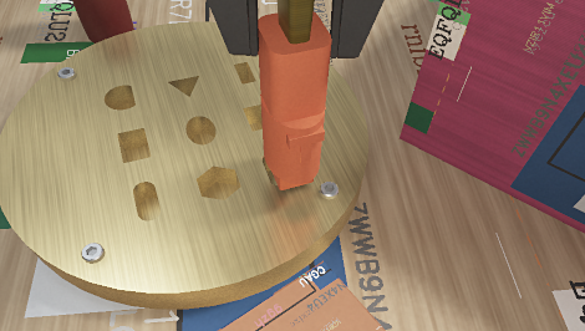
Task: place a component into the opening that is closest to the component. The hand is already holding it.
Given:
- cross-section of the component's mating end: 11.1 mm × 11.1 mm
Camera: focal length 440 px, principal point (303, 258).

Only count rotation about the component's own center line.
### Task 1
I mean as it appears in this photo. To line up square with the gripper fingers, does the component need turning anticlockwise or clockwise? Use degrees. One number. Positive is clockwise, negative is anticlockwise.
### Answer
+20
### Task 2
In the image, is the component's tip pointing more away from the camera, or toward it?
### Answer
Away
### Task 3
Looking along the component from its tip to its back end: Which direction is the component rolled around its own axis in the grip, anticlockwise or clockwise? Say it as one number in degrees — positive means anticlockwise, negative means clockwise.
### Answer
-20
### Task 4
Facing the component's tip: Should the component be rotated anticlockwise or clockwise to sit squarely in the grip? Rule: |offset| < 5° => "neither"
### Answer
Anticlockwise
